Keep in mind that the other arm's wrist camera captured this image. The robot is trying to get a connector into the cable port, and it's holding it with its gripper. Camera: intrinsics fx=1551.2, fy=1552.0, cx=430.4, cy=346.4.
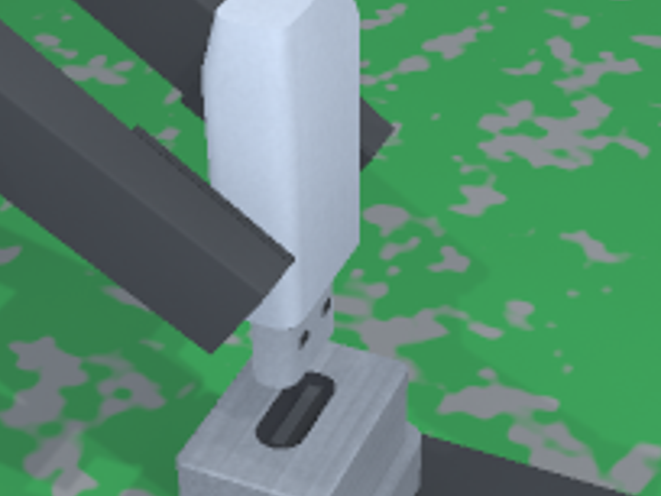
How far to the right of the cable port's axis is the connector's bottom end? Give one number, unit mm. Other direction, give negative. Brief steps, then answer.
Leading end at (294, 351), cable port at (296, 409)
Gap along the axis ≈ 9.2 mm
Pushed straight in, it lands at (296, 409)
Its miss has a component of 0.1 px to the right
Scale that way ≈ 8.29 px/mm
Offset = 0.1 / 8.29 = 0.0 mm
=> 0.0
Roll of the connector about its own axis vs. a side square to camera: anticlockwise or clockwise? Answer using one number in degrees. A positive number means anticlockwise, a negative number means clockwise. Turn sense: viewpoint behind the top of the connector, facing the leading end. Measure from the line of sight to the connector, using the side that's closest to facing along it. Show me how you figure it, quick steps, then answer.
Across its leading end, its midline runs from (272, 345) to (316, 358)
Square to the camera, that would run from (269, 352) to (318, 351)
So it's rolled about 27° clockwise
=> -27
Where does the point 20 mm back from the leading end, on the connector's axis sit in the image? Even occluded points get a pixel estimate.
(289, 212)
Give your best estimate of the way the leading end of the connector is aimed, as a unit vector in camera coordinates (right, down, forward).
[-0.03, 0.76, 0.65]
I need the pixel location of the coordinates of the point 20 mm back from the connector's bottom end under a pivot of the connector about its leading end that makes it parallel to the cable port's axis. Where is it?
(289, 212)
